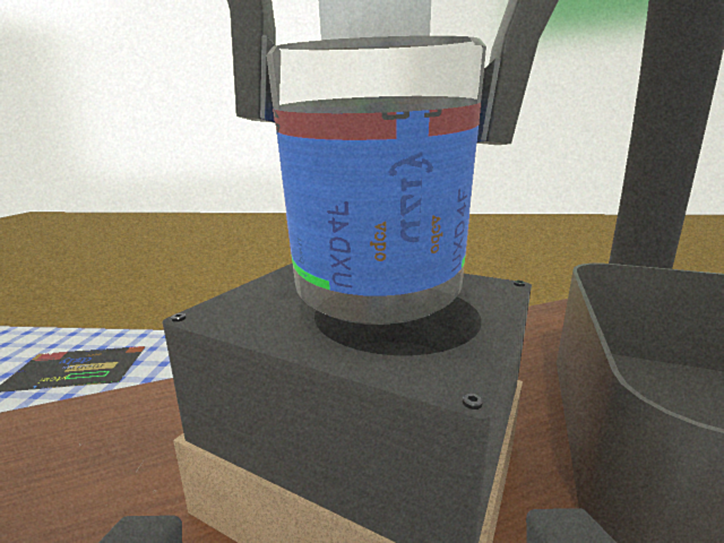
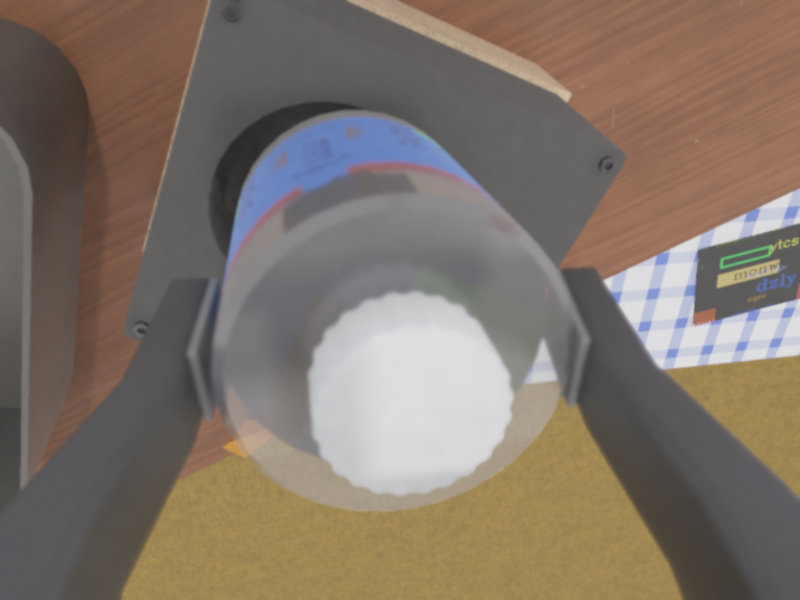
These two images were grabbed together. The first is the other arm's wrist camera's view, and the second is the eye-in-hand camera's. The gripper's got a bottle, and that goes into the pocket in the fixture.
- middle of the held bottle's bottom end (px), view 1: (378, 280)
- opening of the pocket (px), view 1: (396, 313)
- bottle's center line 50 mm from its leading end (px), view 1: (376, 151)
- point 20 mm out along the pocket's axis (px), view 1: (397, 267)
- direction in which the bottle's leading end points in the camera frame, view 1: [0.03, 0.88, 0.46]
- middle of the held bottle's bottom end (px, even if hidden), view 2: (354, 226)
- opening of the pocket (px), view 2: (324, 213)
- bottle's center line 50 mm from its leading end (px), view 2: (378, 300)
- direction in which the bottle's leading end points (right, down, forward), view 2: [-0.16, -0.43, 0.89]
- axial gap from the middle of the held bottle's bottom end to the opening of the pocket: 0.0155 m
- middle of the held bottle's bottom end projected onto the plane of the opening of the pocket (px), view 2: (349, 202)
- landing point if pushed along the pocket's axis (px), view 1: (377, 315)
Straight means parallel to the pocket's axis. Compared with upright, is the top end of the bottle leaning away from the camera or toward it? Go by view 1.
toward
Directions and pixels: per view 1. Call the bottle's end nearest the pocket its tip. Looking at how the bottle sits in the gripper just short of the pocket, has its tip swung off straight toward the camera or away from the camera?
Its tip has swung 9° away from the camera.
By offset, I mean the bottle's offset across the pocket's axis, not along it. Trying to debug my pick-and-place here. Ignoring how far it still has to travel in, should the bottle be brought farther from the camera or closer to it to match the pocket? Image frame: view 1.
Farther
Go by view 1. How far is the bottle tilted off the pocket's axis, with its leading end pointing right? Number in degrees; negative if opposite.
1
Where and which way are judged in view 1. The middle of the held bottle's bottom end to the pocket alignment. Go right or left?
right
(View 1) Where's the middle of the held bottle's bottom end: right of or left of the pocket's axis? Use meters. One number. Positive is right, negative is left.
-0.0077
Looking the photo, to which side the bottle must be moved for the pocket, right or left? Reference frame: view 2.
Left
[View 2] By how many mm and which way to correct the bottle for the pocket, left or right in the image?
8.0 mm left
